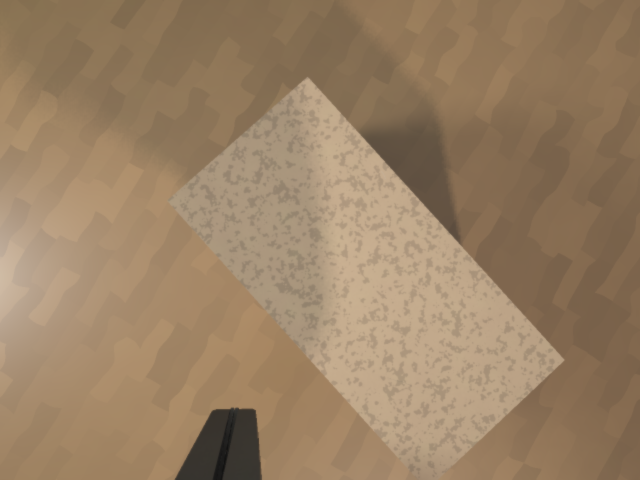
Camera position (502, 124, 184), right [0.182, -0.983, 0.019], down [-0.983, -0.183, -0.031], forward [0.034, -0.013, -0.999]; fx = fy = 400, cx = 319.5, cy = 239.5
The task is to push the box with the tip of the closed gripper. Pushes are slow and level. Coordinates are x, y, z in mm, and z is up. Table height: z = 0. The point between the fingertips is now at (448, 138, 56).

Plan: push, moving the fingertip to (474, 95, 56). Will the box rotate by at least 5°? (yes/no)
yes

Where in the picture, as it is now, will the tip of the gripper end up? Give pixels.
(385, 357)

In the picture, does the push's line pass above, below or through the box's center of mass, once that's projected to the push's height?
Below it

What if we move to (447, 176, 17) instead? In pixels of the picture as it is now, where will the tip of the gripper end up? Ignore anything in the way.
(161, 362)

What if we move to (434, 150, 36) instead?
(206, 425)

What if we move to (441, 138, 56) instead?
(232, 436)
